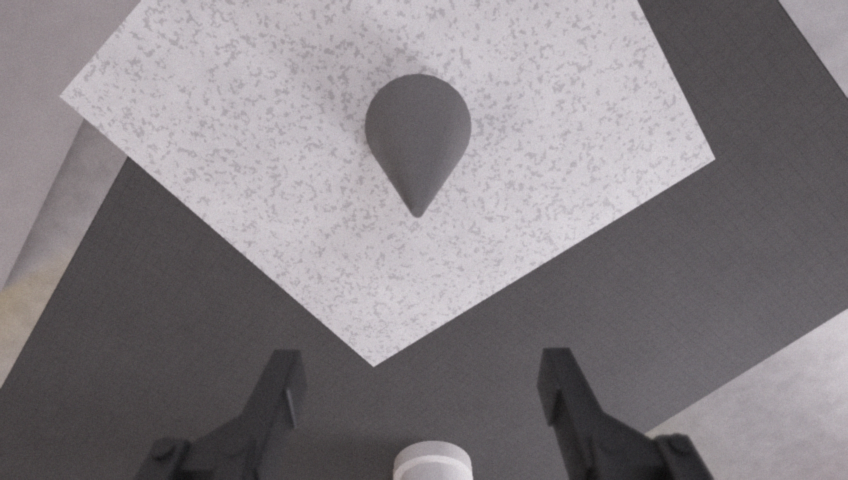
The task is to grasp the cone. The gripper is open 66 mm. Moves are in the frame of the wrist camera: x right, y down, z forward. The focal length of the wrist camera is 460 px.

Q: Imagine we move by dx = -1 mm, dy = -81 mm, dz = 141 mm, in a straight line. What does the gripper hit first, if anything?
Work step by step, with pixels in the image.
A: Path of the gripper's tip: [422, 368] to [420, 163]
Height above the table: 240 mm to 77 mm
Nothing is in the way.
Answer: Nothing

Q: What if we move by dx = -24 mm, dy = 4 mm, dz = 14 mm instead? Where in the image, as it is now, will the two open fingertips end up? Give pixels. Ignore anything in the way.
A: [240, 369] and [452, 367]

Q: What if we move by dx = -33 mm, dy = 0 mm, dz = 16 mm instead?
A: [211, 354] and [421, 353]

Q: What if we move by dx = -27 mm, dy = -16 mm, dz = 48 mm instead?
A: [266, 292] and [438, 291]

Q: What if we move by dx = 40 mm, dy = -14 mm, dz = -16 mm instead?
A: [451, 329] and [719, 327]
